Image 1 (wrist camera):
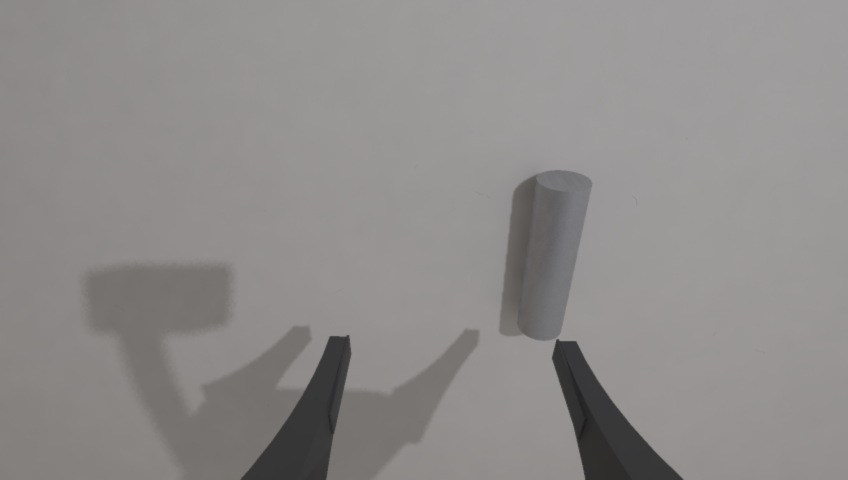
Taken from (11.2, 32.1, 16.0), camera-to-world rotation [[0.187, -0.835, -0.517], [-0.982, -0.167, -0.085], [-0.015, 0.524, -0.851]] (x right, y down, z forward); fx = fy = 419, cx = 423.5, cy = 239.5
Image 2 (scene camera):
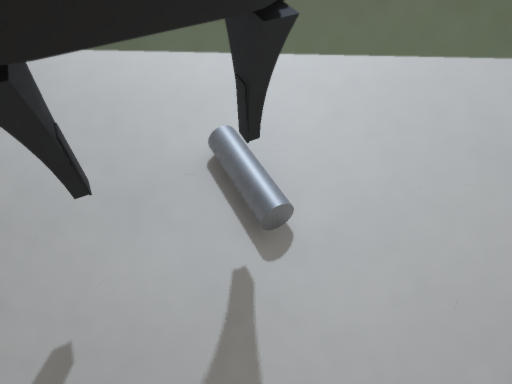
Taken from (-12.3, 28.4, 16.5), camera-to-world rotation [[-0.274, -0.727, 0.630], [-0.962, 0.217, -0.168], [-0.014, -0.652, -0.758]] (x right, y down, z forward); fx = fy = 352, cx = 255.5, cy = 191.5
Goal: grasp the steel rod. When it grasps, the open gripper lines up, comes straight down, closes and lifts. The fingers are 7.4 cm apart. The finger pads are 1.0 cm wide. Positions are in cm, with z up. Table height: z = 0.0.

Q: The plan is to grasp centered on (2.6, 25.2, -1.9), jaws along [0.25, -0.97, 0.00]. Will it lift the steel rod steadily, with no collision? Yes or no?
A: No
